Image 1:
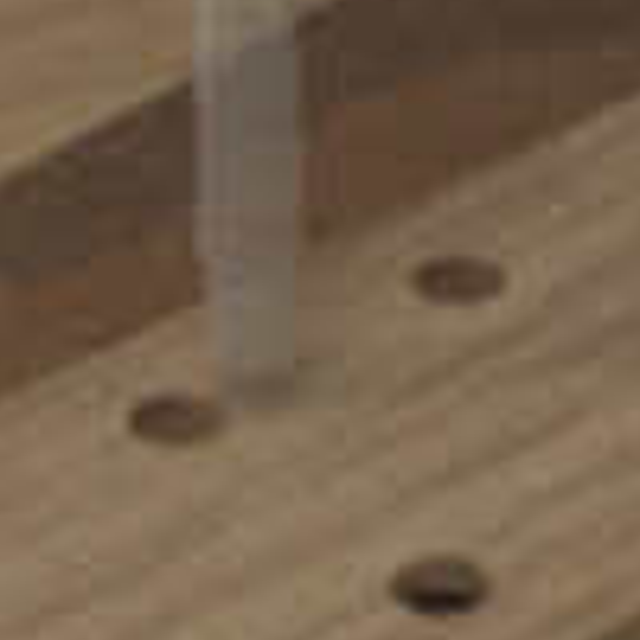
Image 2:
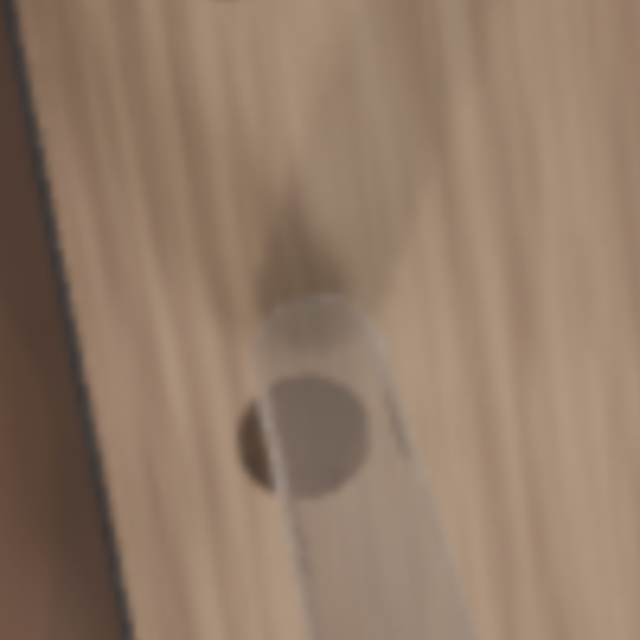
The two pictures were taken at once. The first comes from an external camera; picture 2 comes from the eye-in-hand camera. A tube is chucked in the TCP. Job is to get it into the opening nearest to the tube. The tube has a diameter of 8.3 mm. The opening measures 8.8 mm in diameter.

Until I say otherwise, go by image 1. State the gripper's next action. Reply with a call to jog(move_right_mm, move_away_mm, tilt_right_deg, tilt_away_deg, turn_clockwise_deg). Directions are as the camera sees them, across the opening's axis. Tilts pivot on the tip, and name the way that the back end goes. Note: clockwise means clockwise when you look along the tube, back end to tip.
jog(-6.6, -4.0, 1, 1, 0)

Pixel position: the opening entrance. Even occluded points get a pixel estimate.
(177, 419)

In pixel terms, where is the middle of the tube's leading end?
(252, 379)

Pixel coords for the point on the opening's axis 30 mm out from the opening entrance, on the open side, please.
(176, 123)

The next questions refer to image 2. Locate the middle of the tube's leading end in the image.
(311, 335)

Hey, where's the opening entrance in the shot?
(304, 438)

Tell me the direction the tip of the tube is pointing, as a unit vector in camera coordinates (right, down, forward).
[-0.02, -0.50, 0.86]

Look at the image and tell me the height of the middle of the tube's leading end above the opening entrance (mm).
1.5

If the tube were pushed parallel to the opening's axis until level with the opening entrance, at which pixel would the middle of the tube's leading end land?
(309, 327)

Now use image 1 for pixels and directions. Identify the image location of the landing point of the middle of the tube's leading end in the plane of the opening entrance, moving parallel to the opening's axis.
(252, 393)
